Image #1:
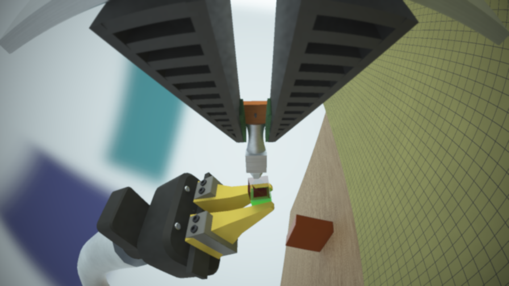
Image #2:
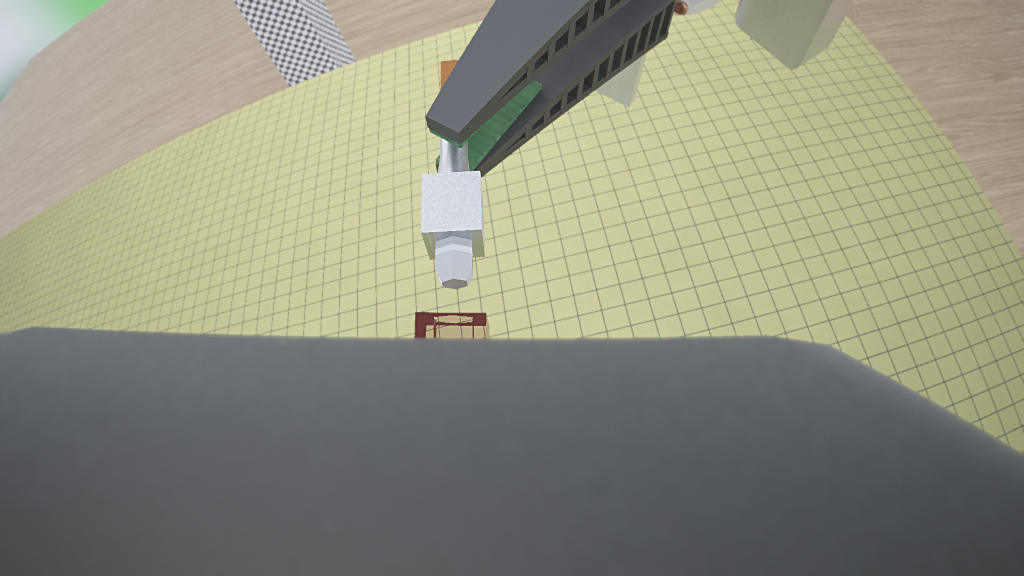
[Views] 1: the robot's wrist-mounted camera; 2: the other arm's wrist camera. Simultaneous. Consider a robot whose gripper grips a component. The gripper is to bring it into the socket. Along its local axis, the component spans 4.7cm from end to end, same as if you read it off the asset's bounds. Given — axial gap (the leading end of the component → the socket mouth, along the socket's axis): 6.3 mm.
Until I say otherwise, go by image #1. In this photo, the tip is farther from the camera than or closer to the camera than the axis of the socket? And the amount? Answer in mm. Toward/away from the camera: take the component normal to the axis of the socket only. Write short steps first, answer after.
Image #1: tip at (256, 176), socket at (258, 183)
Image #2: tip at (454, 284), socket at (454, 319)
Let g be the gap along the axis, d the offset away from image #1's camera, and s the offset to the right in image #1
s ≈ 0.0 mm
In image #1 it looks 4.3 mm out along the axis: 0.67 g + 0.74 d = 4.3
In image #2 it looks 6.2 mm out along the axis: 0.98 g + 0.01 d - 0.18 s = 6.2
Solving: g = 6.3 mm, d = 0.1 mm
=> 0.1 mm farther
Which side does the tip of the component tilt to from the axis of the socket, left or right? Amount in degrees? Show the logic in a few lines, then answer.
Tip at (256, 176)
30 mm back along its center line: (255, 133)
If it were straight, that would be at (247, 135)
The difference has a component of 8.8 px right
At about 1.99 px/mm, that's 8.8 / 1.99 = 4.4 mm
Its rear end leans asin(4.4 / 30) = 8° that way, so its tip points left
=> 8° left
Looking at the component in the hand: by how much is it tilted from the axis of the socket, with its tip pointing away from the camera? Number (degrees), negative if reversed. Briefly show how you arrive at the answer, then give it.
Tip at (256, 176)
30 mm back along its center line: (255, 133)
If it were straight, that would be at (247, 135)
The difference has a component of 1.0 px farther from the camera
At about 1.12 px/mm, that's 1.0 / 1.12 = 0.9 mm
Its rear end leans asin(0.9 / 30) = 2° that way, so its tip points closer to the camera
=> -2
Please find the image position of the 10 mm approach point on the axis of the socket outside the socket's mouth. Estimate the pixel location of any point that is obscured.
(255, 172)
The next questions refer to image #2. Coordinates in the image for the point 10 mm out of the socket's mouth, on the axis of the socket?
(455, 263)
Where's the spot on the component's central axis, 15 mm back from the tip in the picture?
(454, 209)
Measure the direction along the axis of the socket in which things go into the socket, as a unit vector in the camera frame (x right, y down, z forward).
[0.00, 0.97, -0.23]
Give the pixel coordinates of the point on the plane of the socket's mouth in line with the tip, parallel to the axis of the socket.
(454, 319)
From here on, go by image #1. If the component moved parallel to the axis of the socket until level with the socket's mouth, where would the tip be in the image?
(258, 183)
